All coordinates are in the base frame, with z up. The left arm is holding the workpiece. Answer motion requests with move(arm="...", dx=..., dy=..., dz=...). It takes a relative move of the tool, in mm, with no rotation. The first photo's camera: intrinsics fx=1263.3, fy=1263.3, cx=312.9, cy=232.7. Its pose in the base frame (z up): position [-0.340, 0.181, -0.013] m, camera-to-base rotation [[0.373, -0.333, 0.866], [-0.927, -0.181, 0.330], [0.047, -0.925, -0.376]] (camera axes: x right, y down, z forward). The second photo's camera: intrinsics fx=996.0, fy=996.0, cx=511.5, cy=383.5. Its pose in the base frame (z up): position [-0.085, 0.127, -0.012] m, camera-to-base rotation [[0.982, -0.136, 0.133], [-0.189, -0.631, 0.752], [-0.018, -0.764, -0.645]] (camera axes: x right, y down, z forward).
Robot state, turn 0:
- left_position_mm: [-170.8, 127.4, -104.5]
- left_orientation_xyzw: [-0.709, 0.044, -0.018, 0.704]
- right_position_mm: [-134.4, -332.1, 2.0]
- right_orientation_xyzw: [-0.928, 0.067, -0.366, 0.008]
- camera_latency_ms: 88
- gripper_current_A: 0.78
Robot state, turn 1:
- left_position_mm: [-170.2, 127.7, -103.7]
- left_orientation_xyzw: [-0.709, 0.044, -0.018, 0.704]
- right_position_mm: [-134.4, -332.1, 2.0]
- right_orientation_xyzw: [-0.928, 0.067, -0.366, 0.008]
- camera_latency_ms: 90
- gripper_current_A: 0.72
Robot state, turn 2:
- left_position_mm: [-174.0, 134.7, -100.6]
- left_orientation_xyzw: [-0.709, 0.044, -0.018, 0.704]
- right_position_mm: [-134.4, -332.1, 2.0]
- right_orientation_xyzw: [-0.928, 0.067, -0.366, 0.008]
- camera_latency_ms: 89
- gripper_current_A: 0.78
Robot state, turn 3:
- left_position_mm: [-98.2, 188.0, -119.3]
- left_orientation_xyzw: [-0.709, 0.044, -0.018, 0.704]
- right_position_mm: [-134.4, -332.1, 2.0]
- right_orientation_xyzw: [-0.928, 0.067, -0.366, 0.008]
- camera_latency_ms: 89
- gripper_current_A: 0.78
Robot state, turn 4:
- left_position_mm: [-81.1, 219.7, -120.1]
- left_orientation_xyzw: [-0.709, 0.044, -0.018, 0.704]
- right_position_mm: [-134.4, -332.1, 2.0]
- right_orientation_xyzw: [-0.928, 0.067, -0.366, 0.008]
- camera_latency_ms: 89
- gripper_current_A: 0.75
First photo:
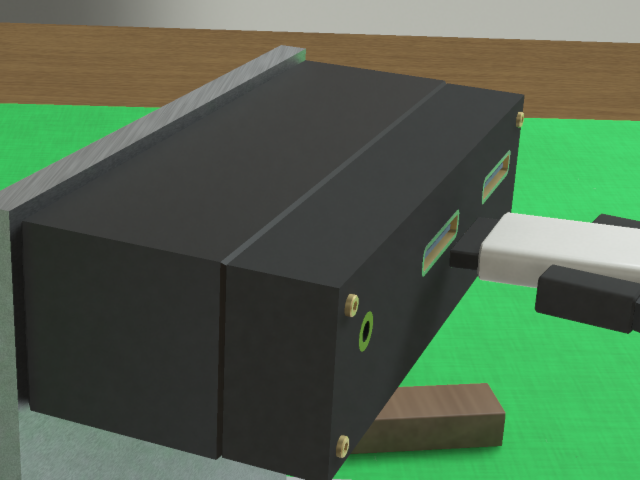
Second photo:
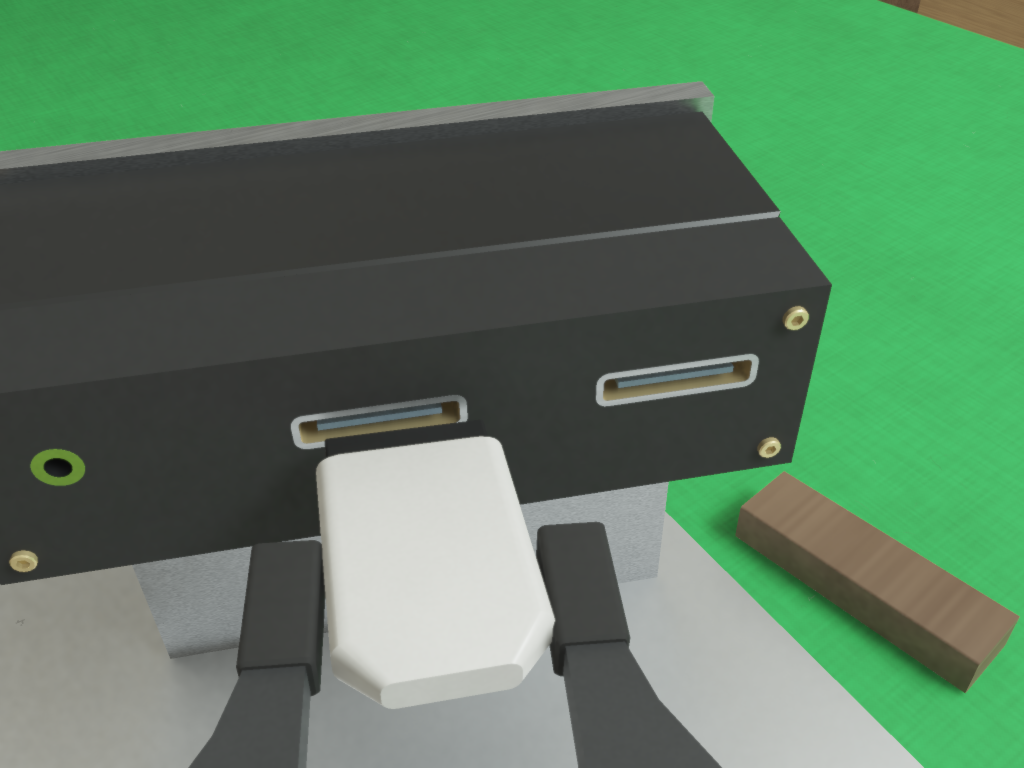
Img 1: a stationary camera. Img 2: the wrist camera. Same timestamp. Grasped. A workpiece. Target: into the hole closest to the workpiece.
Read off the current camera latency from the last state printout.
89 ms
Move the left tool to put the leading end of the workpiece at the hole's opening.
move(arm="left", dx=-3.5, dy=4.3, dz=0.2)
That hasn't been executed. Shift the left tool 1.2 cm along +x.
move(arm="left", dx=12.0, dy=0.0, dz=0.0)
